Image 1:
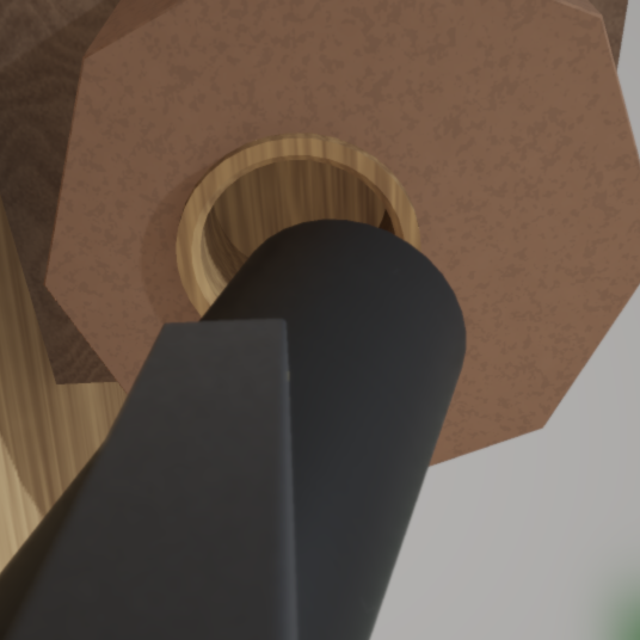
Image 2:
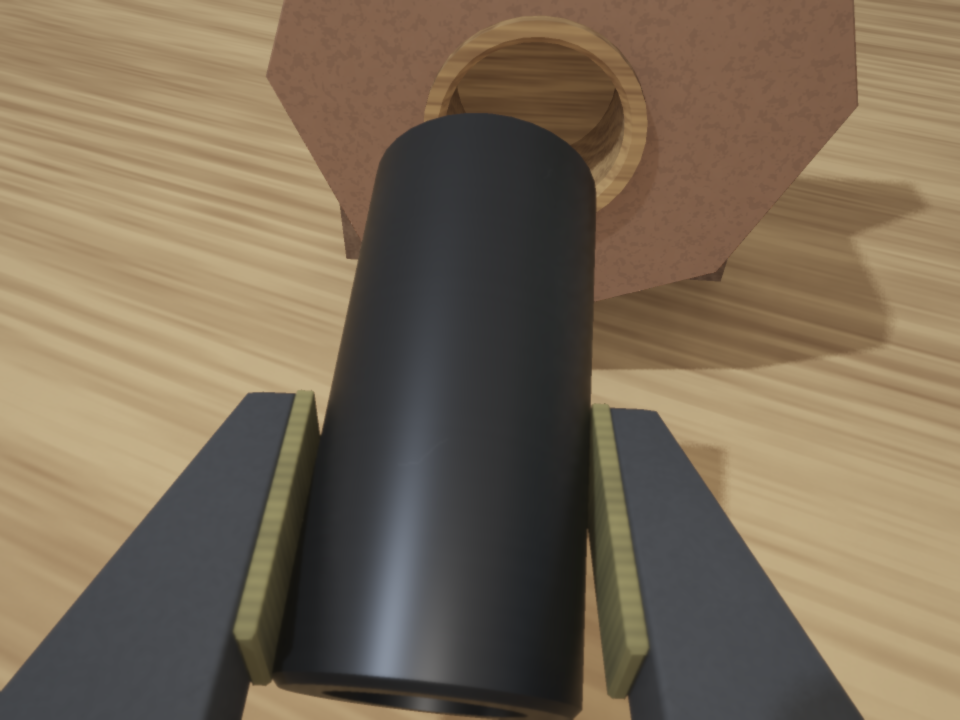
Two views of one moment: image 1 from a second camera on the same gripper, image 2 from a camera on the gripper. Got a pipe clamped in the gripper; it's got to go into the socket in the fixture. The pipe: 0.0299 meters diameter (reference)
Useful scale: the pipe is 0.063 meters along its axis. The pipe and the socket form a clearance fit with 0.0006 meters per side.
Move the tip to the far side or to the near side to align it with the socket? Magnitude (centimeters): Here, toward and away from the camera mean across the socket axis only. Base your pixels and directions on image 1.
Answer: 0.7 cm to the far side

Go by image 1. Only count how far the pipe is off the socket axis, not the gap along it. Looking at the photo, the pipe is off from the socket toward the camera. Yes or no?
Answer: Yes

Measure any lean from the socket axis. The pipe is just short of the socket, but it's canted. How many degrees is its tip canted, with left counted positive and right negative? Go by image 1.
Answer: -18°

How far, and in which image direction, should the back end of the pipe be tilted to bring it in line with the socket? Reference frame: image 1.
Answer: 18° to the right
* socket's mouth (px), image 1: [297, 258]
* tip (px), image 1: [344, 332]
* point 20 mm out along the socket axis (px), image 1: [295, 327]
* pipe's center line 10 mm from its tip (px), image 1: [320, 376]
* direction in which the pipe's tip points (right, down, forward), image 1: [0.34, -0.60, 0.72]
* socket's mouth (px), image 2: [533, 136]
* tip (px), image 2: [485, 198]
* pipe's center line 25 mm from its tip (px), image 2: [466, 358]
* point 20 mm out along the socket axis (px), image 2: [531, 197]
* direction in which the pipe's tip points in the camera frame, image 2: [0.10, -0.88, 0.47]
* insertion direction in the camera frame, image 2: [0.08, -0.70, 0.71]
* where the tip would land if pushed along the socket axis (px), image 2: [497, 96]
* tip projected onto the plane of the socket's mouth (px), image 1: [339, 217]

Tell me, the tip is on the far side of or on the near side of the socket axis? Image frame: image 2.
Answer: near side

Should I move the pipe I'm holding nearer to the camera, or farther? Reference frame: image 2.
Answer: I should move it farther.
